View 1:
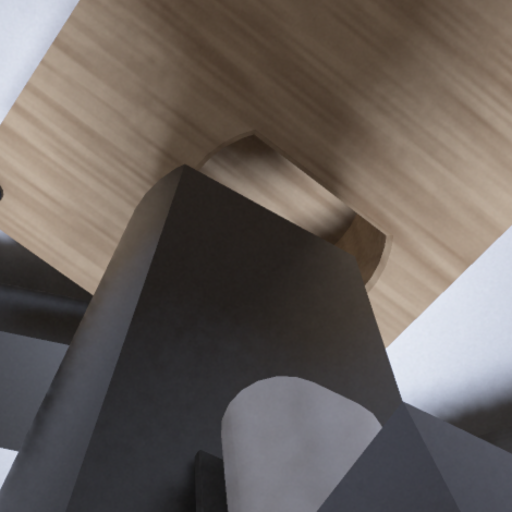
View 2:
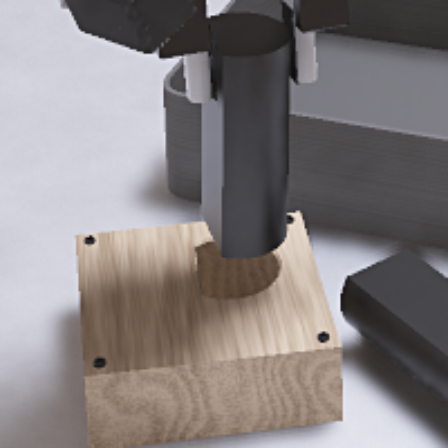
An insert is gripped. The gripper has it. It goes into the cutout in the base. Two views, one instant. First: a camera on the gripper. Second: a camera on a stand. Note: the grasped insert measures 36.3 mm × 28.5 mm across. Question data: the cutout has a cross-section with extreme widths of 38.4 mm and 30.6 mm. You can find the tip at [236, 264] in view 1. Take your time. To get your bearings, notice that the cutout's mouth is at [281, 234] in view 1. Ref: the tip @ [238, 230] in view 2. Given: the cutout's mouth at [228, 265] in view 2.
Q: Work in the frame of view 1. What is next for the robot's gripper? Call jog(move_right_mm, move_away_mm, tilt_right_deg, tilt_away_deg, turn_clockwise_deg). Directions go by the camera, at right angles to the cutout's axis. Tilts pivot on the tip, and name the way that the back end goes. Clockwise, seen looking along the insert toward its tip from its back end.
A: jog(7.6, 2.6, 1, -2, 8)
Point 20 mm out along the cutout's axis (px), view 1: [286, 277]
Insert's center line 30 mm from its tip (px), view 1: [230, 373]
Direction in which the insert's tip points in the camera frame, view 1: [0.11, -0.37, 0.92]
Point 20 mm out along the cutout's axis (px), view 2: [227, 220]
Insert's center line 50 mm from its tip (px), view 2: [239, 109]
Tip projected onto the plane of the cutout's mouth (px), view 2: [239, 276]
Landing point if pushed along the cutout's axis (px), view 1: [238, 222]
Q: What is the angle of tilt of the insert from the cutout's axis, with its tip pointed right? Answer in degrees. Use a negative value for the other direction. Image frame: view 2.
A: -2
